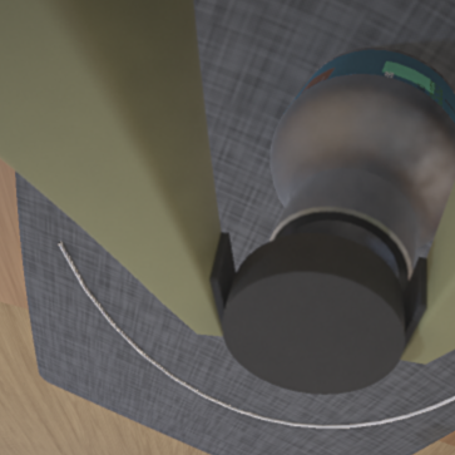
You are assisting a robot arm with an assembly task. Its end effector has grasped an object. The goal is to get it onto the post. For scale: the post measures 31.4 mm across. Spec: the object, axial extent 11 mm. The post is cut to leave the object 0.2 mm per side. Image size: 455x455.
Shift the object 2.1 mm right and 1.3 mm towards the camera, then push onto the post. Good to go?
Not yet. Swing the object's back end 8° left, pivoting on its leading end. Then make that move, and guide it straight on.
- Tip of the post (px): x=337, y=270
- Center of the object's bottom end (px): x=317, y=300
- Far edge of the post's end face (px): x=322, y=315
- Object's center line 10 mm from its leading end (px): x=312, y=337
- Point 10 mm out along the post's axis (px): x=328, y=301
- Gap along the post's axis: 9.3 mm
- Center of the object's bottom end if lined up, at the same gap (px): x=328, y=299
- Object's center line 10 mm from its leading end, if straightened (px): x=305, y=336
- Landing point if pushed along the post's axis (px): x=327, y=271
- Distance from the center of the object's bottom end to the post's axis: 2.5 mm
